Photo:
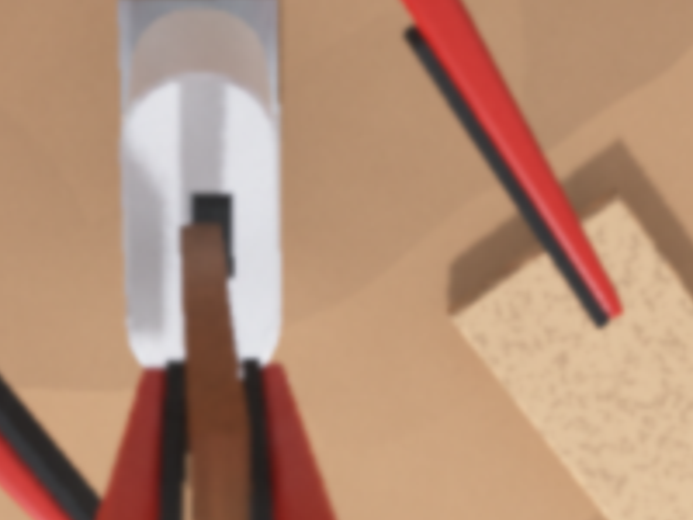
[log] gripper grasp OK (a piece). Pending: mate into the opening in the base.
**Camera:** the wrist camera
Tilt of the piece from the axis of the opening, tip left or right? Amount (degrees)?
Left, 1°
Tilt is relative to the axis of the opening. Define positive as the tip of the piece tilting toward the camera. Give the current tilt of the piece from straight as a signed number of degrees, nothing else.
-3
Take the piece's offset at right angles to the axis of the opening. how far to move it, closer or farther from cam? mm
closer, 2.3 mm
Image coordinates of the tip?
x=200, y=267
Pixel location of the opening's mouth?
x=212, y=236
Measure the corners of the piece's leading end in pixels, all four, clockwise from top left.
x=178, y=224, x=220, y=223, x=221, y=309, x=180, y=310
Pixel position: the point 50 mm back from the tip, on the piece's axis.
x=214, y=423
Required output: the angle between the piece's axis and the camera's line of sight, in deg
15°
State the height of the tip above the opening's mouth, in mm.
4.0 mm
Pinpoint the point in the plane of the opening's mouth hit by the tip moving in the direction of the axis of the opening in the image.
x=200, y=255
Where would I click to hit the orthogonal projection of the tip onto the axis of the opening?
x=212, y=247
